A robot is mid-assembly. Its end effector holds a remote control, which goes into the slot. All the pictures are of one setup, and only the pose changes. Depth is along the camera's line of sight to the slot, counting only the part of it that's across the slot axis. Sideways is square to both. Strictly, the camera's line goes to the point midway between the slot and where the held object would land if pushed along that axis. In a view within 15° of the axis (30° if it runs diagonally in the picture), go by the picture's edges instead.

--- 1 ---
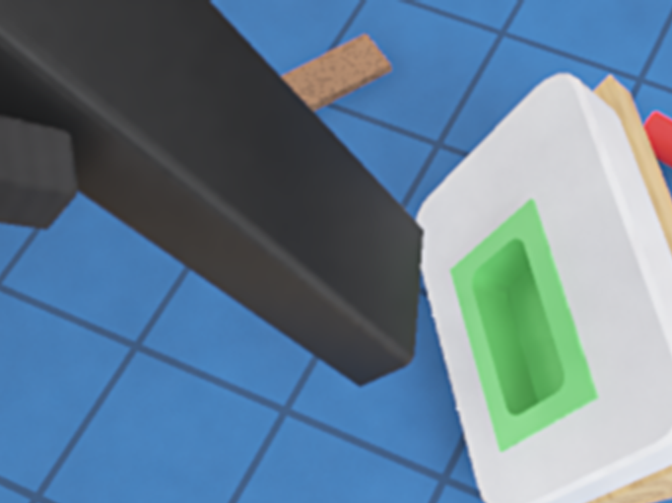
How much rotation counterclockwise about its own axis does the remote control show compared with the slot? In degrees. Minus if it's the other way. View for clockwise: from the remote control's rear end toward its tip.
-4

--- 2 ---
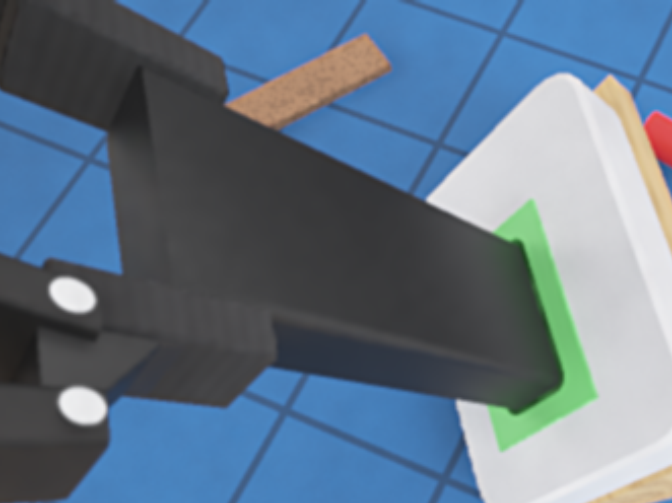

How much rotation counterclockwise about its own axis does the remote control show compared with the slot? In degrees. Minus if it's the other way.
0

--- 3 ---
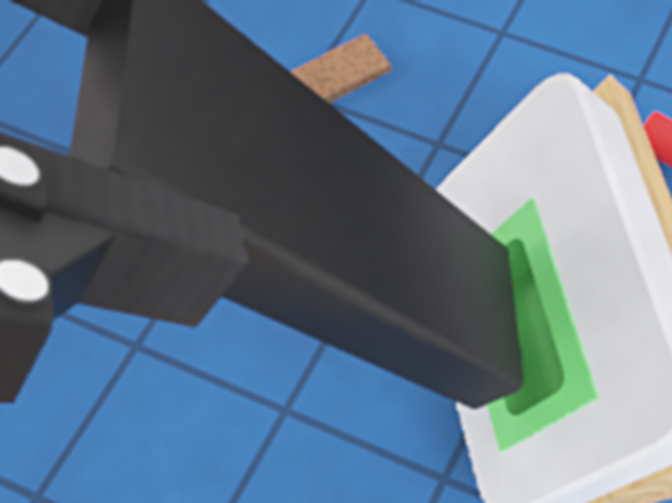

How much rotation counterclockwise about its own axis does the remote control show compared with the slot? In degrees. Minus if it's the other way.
-5

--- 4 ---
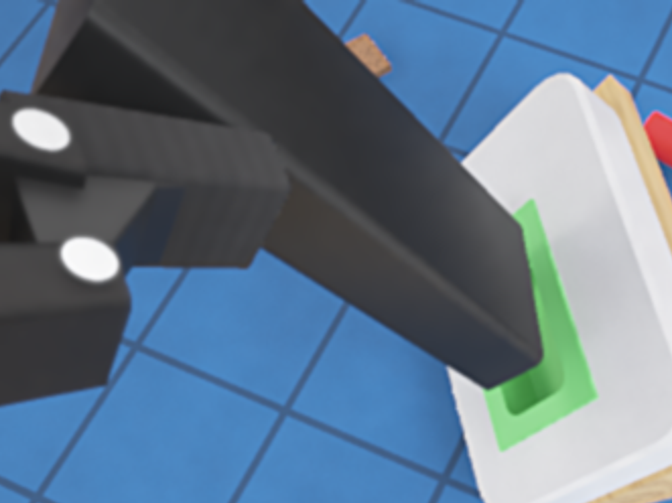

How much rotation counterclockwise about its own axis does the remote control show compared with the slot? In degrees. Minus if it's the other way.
0

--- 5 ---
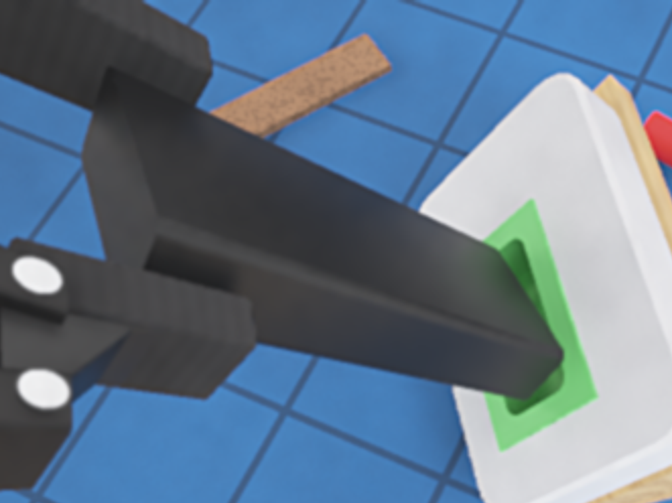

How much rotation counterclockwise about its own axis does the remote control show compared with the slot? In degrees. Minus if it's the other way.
16
